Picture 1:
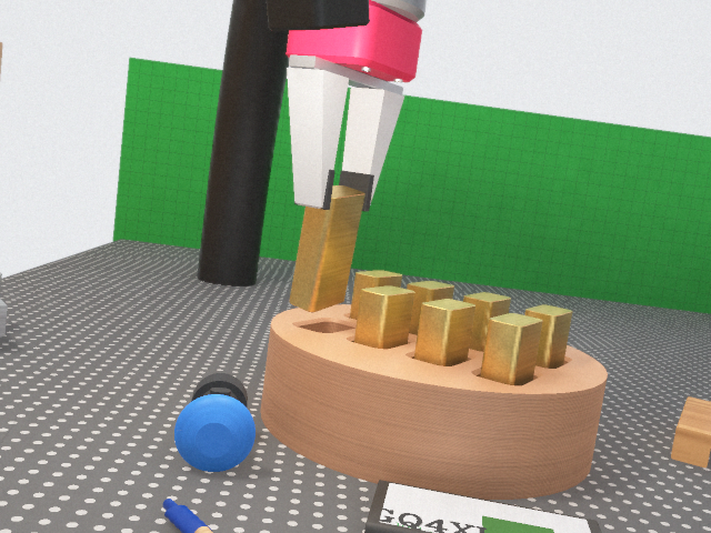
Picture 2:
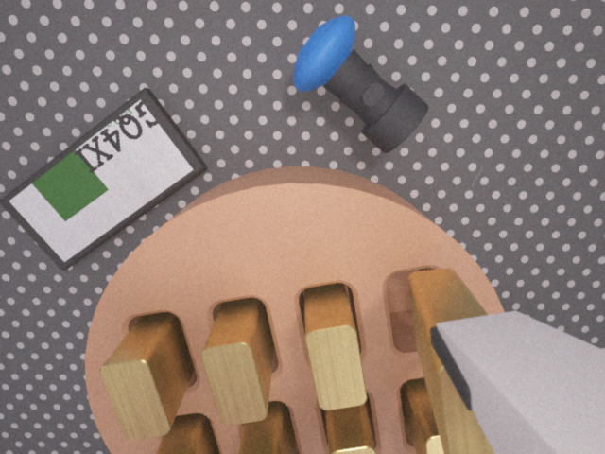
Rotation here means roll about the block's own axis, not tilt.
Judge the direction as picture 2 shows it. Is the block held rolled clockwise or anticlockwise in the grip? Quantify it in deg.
Anticlockwise, 1°
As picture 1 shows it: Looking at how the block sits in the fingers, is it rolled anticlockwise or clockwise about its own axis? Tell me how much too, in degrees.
Anticlockwise, 1°
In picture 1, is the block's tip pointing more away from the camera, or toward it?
Away
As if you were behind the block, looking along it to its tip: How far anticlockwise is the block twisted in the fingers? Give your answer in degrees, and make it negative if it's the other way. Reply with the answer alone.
1
